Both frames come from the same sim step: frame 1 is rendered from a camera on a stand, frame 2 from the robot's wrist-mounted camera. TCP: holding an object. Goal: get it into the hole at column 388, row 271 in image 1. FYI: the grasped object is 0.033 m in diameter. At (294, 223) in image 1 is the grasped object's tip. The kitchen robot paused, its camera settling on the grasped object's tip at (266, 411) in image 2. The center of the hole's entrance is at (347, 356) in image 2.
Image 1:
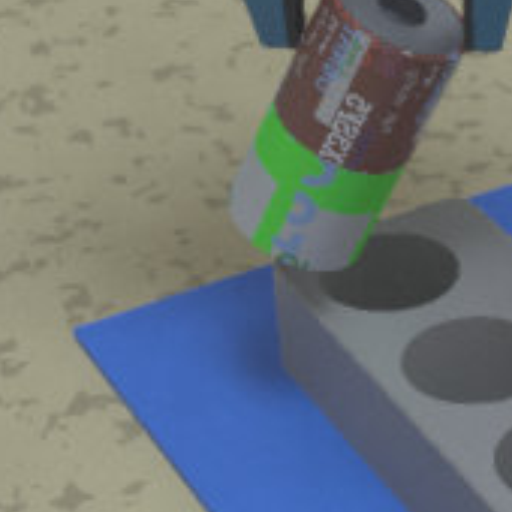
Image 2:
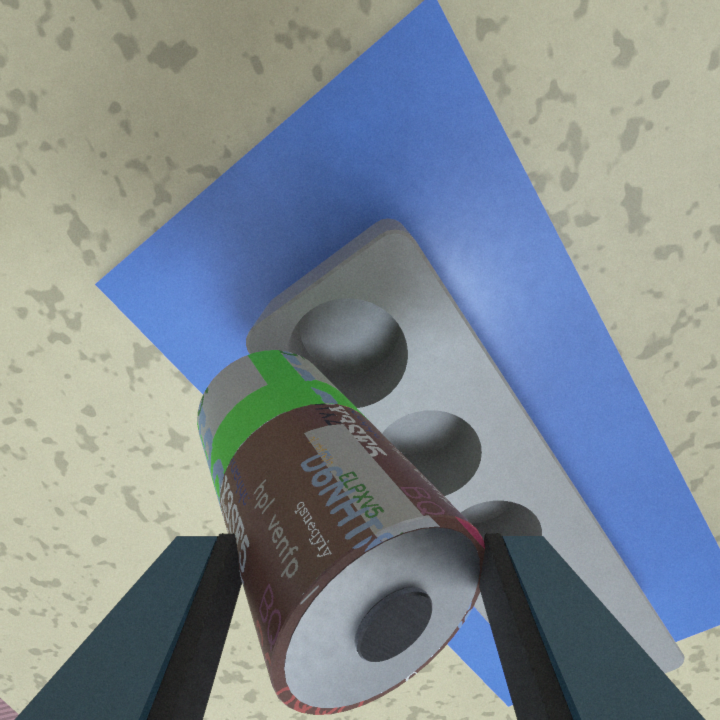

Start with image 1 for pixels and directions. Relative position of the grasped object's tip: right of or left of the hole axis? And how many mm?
left, 21.0 mm
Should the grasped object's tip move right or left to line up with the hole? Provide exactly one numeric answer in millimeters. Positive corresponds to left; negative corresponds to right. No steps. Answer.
-21.0
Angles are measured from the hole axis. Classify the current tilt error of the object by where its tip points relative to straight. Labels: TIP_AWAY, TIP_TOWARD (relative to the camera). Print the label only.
TIP_AWAY
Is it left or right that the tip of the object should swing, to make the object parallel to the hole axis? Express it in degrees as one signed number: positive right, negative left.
+26
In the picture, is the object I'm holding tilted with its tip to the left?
Yes
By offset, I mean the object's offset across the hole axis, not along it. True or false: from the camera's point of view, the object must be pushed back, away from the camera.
True
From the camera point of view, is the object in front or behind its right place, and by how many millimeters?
In front, 3.4 mm
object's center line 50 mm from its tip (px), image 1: (380, 50)
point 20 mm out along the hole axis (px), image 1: (383, 198)
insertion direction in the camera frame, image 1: [0.05, 0.77, 0.63]
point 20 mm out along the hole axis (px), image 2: (345, 389)
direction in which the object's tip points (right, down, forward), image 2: [-0.45, -0.36, 0.82]
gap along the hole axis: 17.4 mm
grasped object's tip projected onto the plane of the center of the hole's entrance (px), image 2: (278, 380)
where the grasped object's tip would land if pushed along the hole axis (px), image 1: (300, 286)
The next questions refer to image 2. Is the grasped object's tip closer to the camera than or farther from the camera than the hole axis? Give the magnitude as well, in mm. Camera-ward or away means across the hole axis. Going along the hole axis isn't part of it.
farther, 12.2 mm
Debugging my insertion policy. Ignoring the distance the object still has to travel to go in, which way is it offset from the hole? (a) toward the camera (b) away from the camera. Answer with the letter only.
b
